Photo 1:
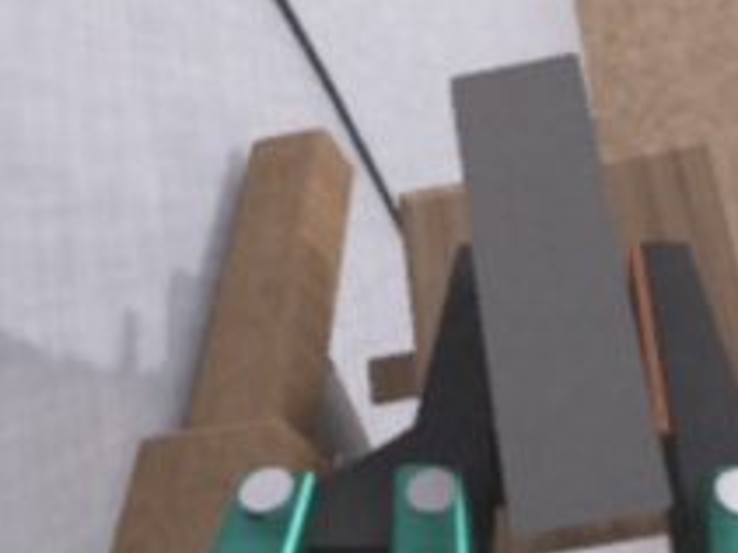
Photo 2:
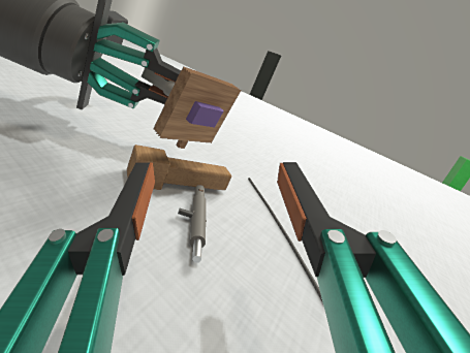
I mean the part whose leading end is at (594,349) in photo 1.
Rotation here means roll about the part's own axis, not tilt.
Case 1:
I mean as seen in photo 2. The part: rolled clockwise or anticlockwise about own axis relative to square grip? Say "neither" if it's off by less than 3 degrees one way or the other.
clockwise
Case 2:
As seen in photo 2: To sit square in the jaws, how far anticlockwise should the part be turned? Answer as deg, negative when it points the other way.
10
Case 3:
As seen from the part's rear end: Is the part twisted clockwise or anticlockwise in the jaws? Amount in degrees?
10 degrees anticlockwise
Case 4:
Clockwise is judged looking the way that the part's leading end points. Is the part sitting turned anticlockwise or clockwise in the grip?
anticlockwise
